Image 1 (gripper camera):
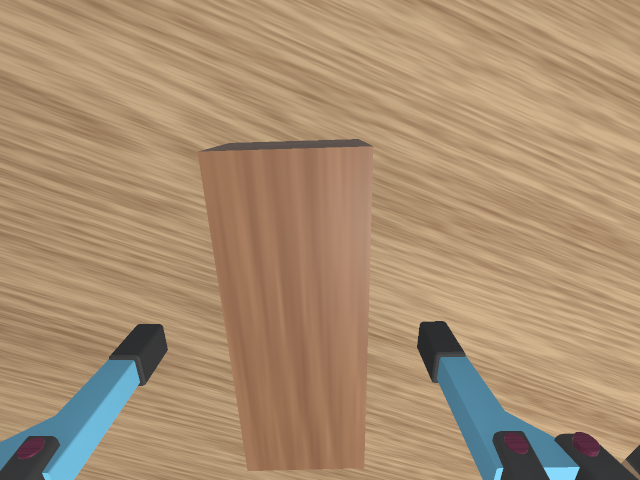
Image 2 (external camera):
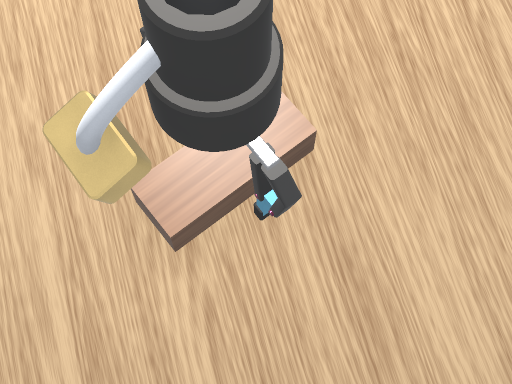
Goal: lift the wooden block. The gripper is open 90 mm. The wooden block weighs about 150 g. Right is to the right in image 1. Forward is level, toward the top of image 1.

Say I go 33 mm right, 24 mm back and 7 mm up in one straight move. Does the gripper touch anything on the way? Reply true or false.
false
